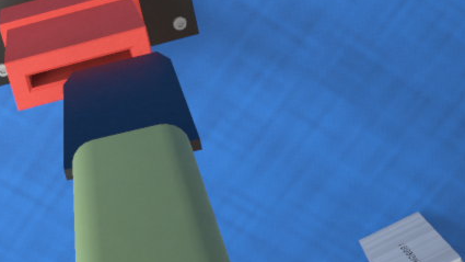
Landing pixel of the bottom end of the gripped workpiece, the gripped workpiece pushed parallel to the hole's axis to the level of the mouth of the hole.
[112, 53]
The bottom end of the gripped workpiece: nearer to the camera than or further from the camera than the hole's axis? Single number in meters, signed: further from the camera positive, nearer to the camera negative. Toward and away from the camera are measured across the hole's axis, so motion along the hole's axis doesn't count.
-0.002
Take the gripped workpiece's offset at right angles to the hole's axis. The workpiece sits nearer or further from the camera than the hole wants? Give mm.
Nearer, 2 mm.
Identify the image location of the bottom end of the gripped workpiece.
[115, 63]
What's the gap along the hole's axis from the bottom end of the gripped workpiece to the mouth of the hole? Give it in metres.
0.008 m
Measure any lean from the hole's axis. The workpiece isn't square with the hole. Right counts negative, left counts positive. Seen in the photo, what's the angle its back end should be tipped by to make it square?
-3°
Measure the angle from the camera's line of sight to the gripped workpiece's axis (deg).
22°
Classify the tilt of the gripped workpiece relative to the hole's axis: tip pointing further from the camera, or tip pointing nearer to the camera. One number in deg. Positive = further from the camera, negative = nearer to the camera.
-2
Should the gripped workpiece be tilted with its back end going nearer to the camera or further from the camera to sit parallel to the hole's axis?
nearer
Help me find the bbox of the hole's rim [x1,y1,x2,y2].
[28, 49, 134, 89]
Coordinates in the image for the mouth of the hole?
[81, 69]
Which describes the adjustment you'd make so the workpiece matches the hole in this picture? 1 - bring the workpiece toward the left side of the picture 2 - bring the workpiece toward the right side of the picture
1
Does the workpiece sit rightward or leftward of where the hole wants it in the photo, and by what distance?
Rightward, 9 mm
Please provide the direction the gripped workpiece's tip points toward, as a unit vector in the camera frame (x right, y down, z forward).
[0.00, -0.34, 0.94]
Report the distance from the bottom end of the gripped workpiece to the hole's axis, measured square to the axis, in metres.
0.009 m
